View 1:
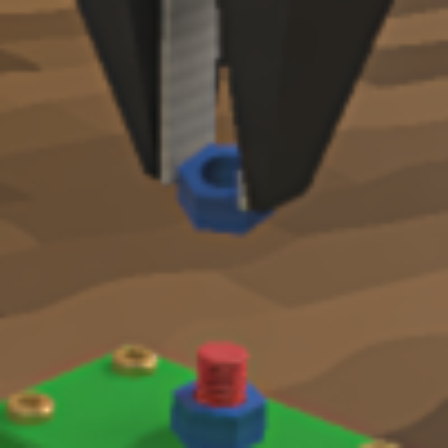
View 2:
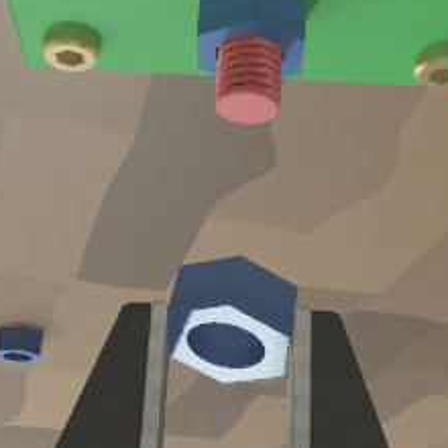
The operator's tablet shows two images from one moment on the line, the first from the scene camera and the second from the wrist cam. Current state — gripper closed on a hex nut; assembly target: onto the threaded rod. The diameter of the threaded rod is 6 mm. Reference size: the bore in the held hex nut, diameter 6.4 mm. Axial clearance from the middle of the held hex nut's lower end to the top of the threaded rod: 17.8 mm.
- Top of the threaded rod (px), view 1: [222, 351]
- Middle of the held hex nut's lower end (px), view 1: [226, 208]
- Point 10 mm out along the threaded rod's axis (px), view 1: [228, 270]
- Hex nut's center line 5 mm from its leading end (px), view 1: [227, 172]
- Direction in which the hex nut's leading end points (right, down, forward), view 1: [0.02, 0.80, 0.60]
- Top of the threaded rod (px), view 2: [247, 109]
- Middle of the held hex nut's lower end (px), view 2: [237, 293]
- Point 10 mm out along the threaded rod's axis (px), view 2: [242, 211]
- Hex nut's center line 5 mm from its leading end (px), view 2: [225, 344]
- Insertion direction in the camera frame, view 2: [0.05, -0.90, 0.43]
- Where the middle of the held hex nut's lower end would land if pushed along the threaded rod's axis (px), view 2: [247, 103]
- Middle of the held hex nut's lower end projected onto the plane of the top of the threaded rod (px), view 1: [216, 354]
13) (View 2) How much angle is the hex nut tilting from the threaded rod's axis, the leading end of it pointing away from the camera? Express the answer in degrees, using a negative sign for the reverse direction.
+15
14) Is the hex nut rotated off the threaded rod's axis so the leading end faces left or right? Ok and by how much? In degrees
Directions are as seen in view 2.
Right, 8 degrees
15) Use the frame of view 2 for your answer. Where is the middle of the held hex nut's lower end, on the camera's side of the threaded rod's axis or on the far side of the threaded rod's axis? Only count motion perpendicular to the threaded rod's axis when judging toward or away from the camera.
Camera's side
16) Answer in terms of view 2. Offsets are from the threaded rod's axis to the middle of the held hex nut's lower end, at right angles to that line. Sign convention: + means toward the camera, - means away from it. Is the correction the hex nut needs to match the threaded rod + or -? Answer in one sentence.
The correction is -.
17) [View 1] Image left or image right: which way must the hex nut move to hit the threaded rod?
Image right
